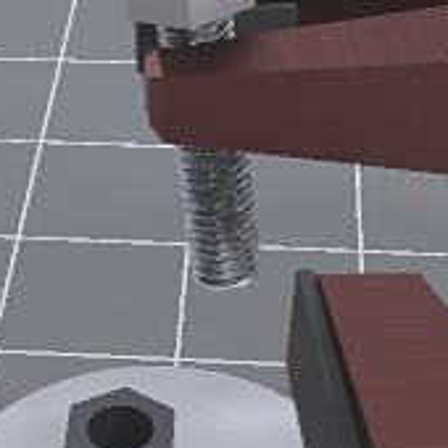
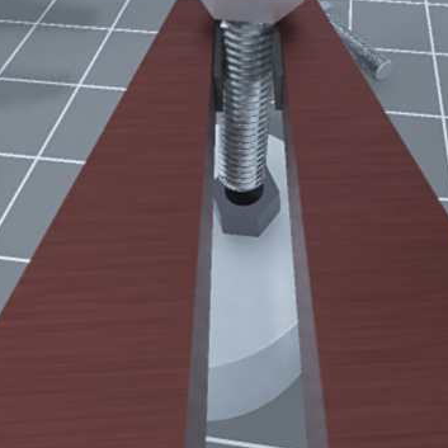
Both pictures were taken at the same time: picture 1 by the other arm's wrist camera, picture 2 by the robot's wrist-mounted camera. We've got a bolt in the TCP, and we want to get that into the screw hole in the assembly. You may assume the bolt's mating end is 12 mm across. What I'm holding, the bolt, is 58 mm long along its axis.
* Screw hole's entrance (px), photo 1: (120, 428)
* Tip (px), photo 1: (226, 272)
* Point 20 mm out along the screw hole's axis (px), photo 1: (117, 348)
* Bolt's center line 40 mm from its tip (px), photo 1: (199, 59)
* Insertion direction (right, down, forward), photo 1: [0.02, 0.73, 0.68]
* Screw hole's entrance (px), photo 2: (244, 188)
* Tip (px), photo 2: (241, 173)
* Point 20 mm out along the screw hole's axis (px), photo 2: (240, 149)
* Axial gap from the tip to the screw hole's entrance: 3.5 cm
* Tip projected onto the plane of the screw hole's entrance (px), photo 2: (248, 245)
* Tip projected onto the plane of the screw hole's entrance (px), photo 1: (221, 417)
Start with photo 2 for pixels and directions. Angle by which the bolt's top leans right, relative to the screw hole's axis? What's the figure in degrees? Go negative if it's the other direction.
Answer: 5
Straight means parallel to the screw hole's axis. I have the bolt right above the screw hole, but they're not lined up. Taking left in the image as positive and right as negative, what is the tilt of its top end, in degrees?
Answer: -5°
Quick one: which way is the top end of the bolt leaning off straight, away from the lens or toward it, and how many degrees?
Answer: Away from the lens, 6°
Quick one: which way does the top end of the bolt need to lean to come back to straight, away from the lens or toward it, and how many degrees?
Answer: Toward the lens, 6°
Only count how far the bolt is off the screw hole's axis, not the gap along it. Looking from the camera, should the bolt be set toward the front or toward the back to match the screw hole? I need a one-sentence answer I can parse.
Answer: It should be set toward the back.
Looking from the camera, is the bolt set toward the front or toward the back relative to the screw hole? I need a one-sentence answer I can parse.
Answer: It is set toward the front.
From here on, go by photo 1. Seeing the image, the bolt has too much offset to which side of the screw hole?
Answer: The right
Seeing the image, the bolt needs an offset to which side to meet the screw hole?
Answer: The left
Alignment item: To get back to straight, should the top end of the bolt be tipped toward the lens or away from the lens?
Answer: The top end should be tipped 4° toward the lens.
